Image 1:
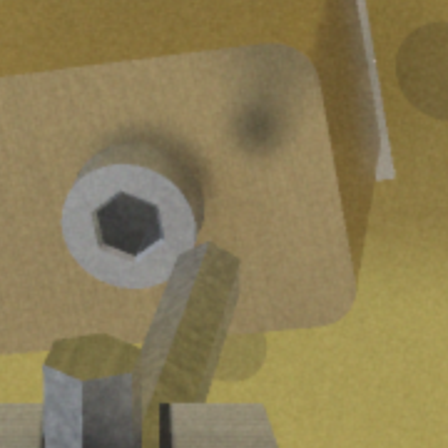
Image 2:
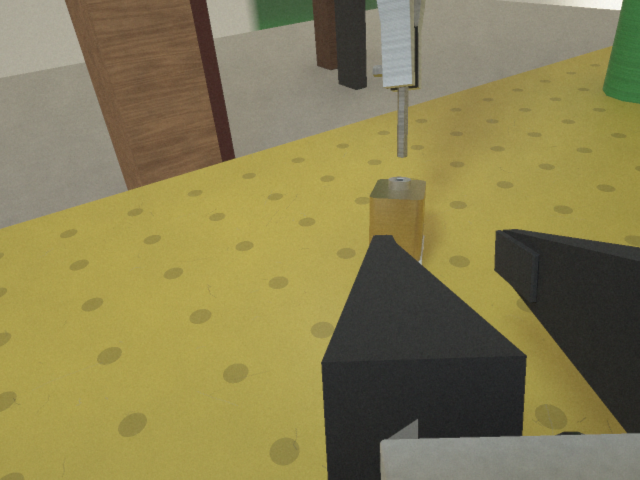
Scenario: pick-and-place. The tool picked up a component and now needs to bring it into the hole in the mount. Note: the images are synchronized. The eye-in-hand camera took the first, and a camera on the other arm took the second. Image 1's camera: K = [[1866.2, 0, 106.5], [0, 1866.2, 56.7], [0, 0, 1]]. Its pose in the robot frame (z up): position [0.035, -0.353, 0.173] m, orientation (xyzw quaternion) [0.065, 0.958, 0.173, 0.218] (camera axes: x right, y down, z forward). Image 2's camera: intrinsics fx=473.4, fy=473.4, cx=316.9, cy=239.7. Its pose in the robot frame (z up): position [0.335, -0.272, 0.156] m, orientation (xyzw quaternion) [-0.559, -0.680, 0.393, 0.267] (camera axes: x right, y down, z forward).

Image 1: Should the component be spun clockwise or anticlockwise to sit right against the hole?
anticlockwise
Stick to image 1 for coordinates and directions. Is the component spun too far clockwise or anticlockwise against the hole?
clockwise
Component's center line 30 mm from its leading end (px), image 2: [402, 99]
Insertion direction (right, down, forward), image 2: [0.03, 0.93, 0.37]
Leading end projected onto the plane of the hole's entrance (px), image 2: [401, 175]
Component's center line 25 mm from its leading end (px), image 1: [154, 428]
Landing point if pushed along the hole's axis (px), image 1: [227, 218]
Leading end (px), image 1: [210, 271]
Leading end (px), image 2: [402, 156]
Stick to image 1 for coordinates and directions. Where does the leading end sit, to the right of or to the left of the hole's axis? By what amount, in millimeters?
Right, 7.7 mm
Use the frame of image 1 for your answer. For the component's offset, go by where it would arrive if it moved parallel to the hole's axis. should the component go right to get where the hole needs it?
no
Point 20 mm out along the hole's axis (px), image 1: [78, 338]
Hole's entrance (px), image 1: [128, 227]
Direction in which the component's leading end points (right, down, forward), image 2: [0.05, 0.93, 0.36]
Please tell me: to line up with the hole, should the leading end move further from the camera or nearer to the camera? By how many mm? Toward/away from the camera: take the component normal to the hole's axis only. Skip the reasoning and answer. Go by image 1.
Further, 4.3 mm
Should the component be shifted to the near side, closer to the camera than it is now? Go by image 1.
No
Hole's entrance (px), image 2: [399, 179]
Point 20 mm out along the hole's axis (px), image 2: [401, 141]
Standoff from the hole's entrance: 10.2 mm
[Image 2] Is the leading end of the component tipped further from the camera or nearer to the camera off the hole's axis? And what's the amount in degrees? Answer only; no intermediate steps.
0 degrees
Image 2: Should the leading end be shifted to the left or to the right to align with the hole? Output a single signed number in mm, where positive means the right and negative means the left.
-0.8
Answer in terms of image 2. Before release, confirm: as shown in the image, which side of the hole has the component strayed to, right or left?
Right
